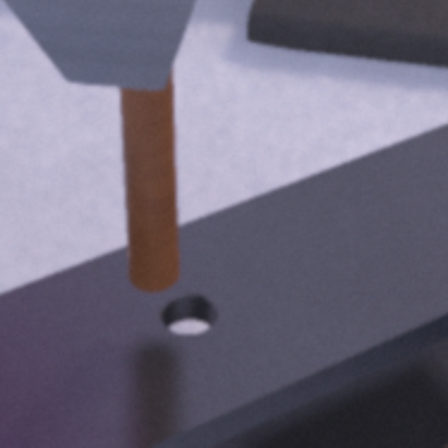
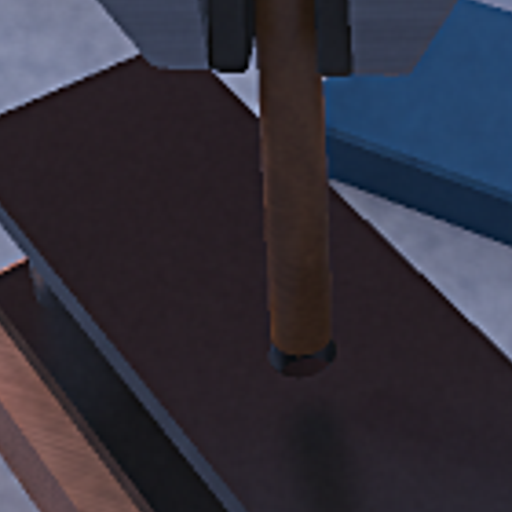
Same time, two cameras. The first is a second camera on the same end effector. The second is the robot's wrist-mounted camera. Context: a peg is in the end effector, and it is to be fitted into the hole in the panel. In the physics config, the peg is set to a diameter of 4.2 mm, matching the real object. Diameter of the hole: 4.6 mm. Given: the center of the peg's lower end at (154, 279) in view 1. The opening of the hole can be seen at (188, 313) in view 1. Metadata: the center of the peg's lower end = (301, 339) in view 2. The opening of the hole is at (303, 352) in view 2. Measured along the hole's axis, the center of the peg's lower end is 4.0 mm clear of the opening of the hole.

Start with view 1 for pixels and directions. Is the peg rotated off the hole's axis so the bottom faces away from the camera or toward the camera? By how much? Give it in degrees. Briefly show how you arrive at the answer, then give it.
Bottom at (154, 279)
10 mm back along its center line: (150, 189)
If it were straight, that would be at (152, 184)
The difference has a component of 4.9 px toward the camera
At about 7.91 px/mm, that's 4.9 / 7.91 = 0.6 mm
Its back end leans asin(0.6 / 10) = 3° that way, so its bottom points away from the camera
So: away, 3°
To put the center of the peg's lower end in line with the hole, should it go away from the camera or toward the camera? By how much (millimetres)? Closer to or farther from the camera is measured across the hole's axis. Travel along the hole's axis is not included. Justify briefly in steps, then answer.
View 1: bottom at (154, 279), hole at (188, 313)
View 2: bottom at (301, 339), hole at (303, 352)
Let g be the gap along the axis, d the offset away from view 1's camera, and s the offset to the right in view 1
s ≈ -2.8 mm
In view 1 it looks 2.9 mm out along the axis: 0.73 g + 0.68 d + 0.01 s = 2.9
In view 2 it looks 0.0 mm across the axis (right is positive): -1.0 d + 0.02 s = 0.0
Solving: g = 4.1 mm, d = -0.1 mm
So: away, 0.1 mm
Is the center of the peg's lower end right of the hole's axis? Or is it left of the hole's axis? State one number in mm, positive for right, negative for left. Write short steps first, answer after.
Bottom at (154, 279), hole at (188, 313)
Gap along the axis ≈ 4.0 mm
Pushed straight in, it lands at (155, 315)
Its miss has a component of 33.7 px left
Scale that way ≈ 11.95 px/mm
Offset = 33.7 / 11.95 = 2.8 mm
So: -2.8
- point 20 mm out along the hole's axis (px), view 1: (186, 122)
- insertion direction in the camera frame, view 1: [-0.03, 0.88, 0.47]
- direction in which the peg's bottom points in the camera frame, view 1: [-0.03, 0.85, 0.53]
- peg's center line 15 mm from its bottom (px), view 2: (294, 175)
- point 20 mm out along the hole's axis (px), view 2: (275, 137)
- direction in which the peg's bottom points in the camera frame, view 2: [-0.03, 0.85, 0.53]
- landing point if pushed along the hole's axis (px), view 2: (307, 380)
